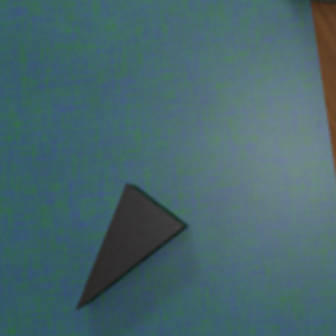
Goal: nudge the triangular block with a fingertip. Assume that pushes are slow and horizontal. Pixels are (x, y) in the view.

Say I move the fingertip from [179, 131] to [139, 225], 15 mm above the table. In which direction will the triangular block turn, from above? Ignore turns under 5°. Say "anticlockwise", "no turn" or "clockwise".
no turn
